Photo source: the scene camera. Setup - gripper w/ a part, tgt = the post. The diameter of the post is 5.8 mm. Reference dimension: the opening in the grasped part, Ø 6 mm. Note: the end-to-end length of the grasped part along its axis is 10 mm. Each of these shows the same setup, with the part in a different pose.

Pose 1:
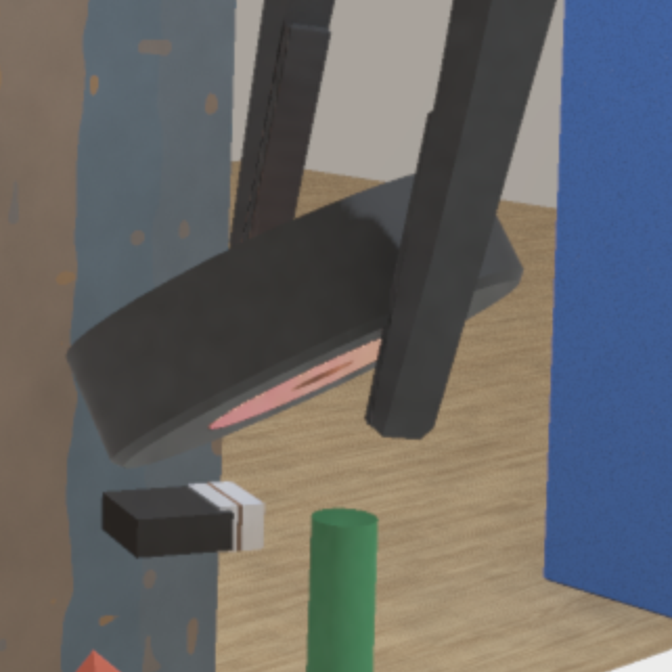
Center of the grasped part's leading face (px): (322, 375)
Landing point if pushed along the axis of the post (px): (317, 522)

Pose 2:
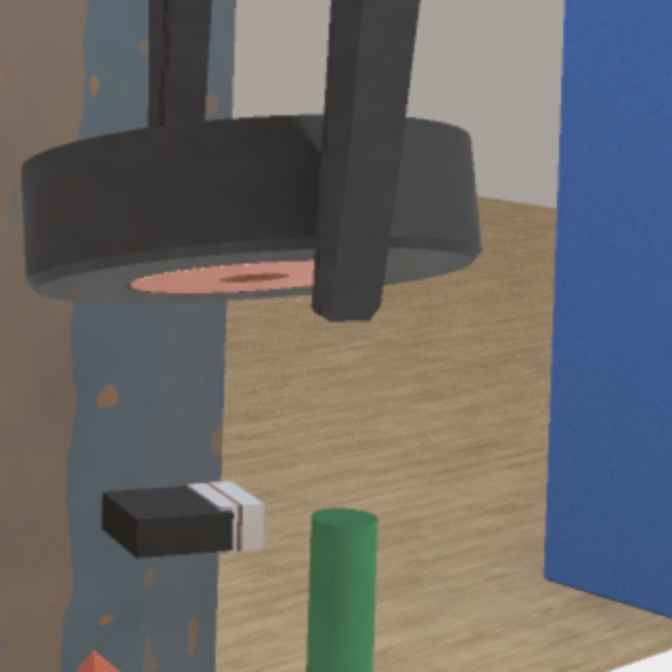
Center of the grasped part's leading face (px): (254, 277)
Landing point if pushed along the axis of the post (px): (246, 521)

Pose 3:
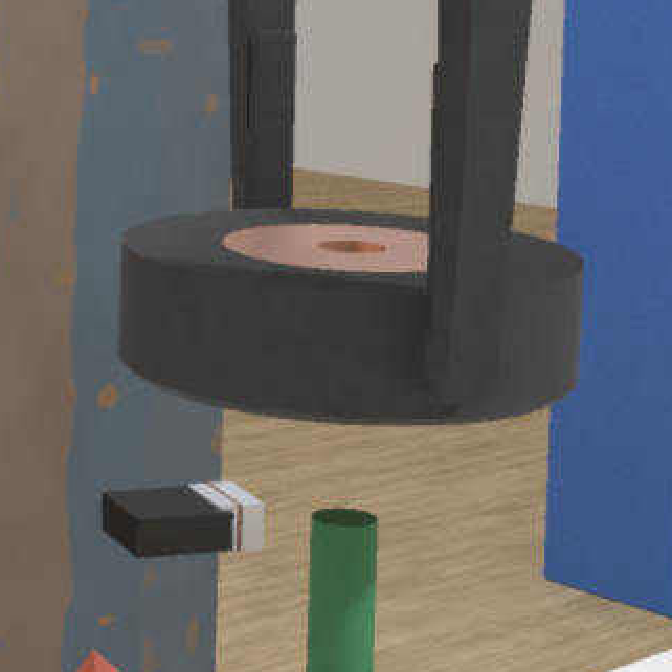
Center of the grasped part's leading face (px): (345, 369)
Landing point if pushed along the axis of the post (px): (340, 528)

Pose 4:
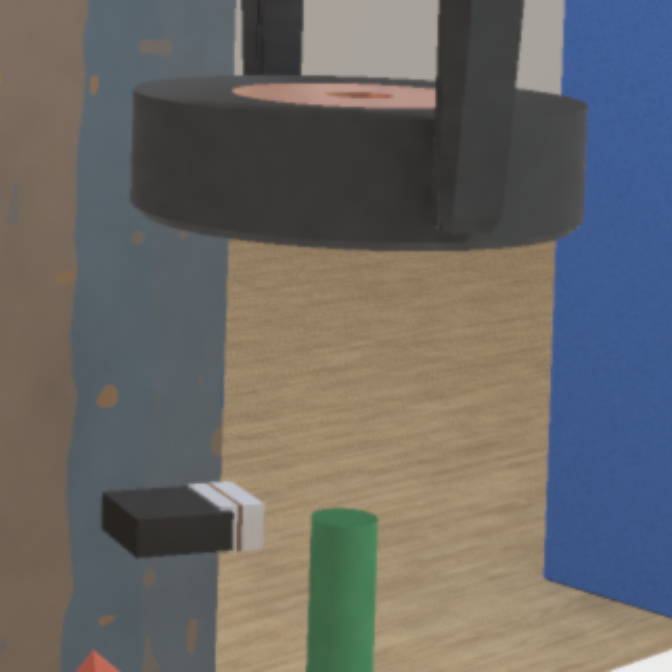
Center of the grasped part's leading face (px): (354, 216)
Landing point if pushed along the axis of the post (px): (344, 517)

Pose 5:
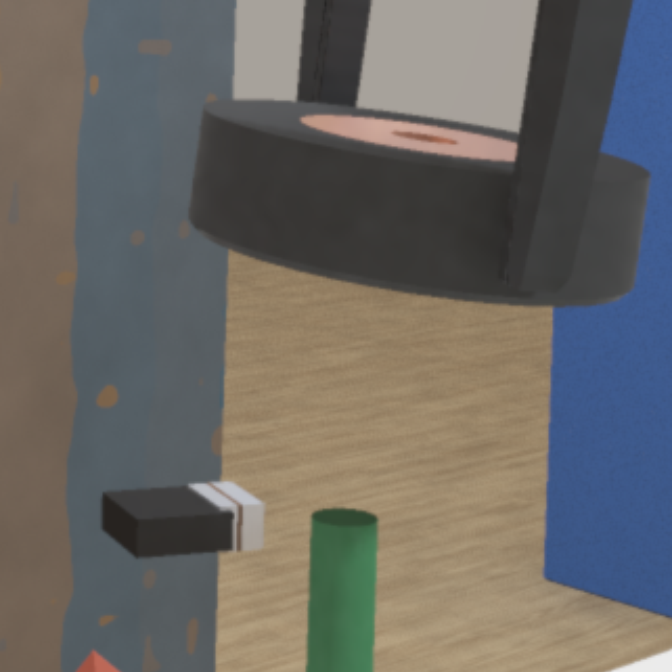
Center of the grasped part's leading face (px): (407, 256)
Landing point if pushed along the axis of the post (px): (398, 512)

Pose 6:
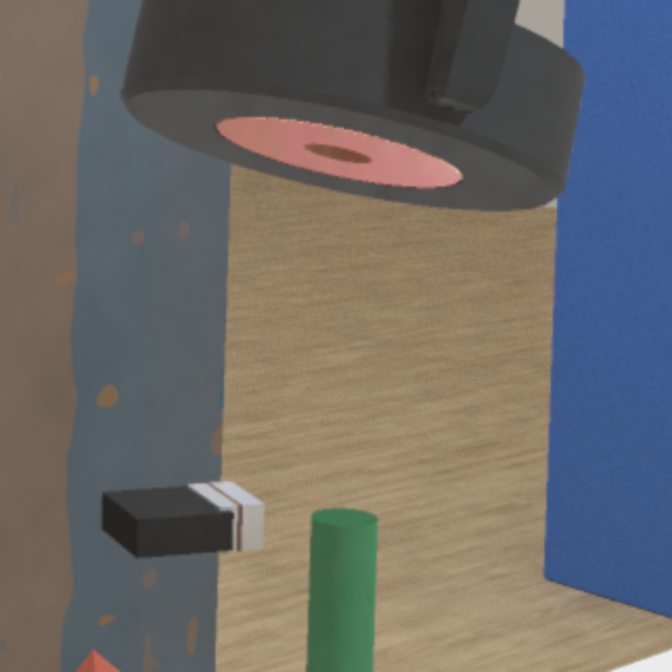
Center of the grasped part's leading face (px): (337, 153)
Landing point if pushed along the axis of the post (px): (325, 517)

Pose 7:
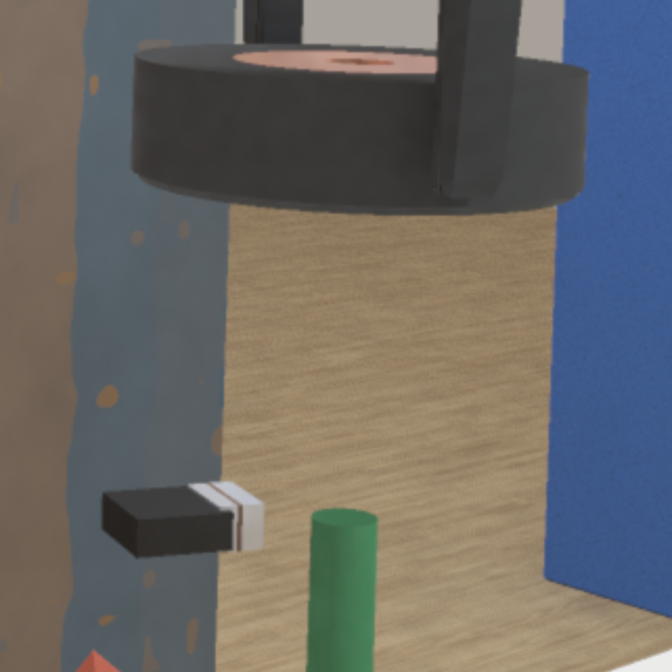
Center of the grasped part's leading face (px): (355, 182)
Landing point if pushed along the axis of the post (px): (344, 517)
